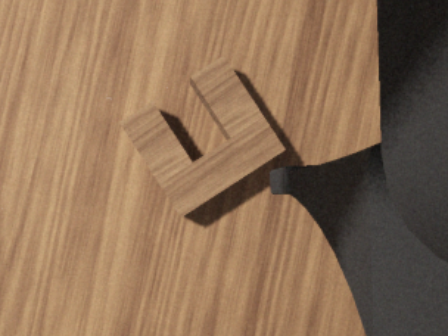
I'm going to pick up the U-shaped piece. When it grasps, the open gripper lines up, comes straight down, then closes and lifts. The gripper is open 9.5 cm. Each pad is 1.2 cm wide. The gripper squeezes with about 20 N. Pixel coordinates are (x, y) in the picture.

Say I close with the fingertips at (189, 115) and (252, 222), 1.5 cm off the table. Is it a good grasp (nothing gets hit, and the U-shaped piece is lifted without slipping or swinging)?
Yes.
